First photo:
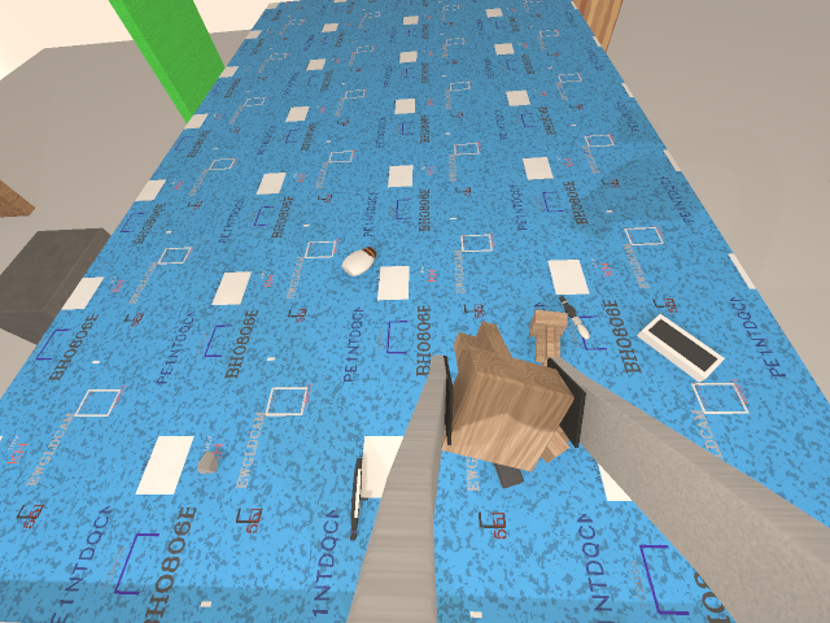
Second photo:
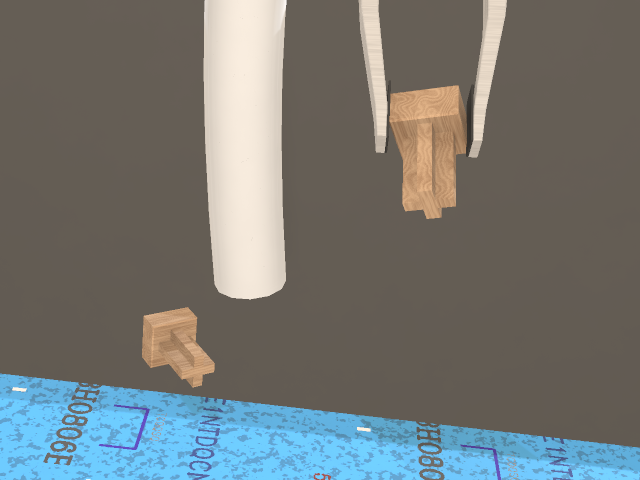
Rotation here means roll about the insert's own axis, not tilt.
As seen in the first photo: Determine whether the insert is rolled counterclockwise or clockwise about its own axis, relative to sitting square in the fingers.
clockwise

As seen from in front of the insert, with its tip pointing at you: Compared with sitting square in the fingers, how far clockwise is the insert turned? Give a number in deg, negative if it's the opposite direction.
-16

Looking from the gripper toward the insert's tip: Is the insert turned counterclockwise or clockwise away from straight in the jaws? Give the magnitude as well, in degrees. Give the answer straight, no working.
clockwise, 16°

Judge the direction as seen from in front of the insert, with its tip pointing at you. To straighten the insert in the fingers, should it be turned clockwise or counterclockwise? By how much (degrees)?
clockwise, 16°
